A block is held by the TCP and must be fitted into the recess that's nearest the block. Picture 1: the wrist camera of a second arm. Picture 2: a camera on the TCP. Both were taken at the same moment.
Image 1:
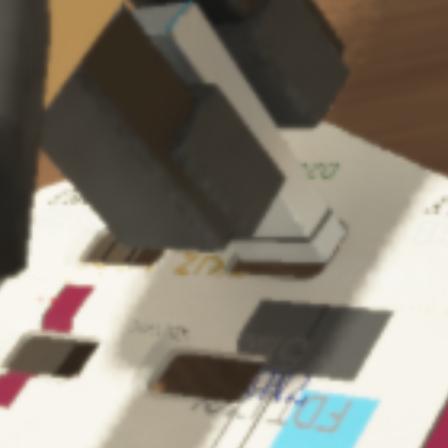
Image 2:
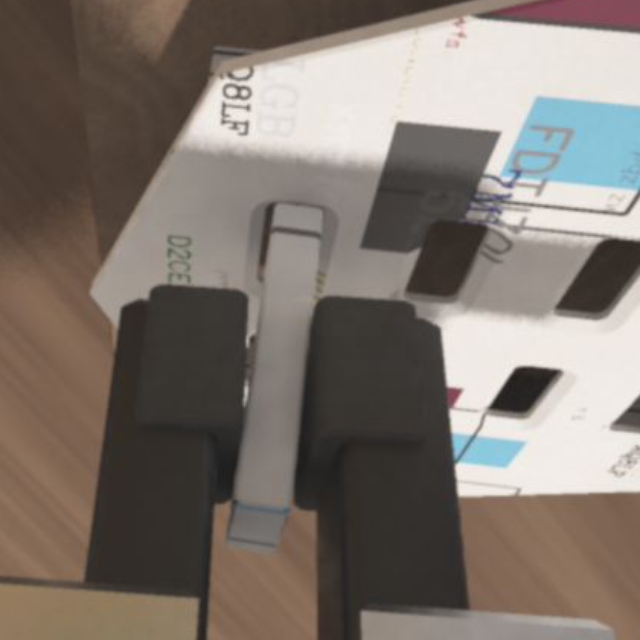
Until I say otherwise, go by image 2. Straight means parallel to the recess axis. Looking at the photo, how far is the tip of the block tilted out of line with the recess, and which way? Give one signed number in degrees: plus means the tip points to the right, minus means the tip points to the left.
2°
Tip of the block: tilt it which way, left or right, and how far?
2° to the left
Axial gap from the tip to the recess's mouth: 0.5 mm
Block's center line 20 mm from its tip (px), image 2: (274, 380)
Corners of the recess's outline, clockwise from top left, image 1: (243, 225), (340, 229), (313, 272), (216, 266)
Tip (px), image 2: (292, 242)
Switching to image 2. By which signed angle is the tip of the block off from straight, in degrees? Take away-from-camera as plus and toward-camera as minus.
-2°
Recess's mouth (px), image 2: (288, 255)
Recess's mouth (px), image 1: (276, 248)
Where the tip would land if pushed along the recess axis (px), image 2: (292, 239)
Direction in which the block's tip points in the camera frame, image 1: [0.53, 0.77, 0.35]
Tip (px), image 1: (293, 247)
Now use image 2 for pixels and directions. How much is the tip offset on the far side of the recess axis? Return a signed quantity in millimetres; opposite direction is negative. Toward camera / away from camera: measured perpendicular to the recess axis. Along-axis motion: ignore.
-3.3
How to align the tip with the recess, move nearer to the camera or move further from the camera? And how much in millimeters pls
3.3 mm further
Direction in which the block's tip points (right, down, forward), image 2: [0.16, -0.87, 0.47]
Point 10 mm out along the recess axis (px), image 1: (239, 194)
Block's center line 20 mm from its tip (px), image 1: (215, 131)
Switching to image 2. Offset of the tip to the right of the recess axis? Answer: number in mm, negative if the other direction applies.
+0.4
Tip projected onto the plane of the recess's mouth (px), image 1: (295, 250)
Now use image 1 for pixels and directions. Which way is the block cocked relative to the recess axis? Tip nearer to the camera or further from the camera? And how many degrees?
3° nearer
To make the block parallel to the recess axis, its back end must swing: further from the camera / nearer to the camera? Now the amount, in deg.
3° nearer
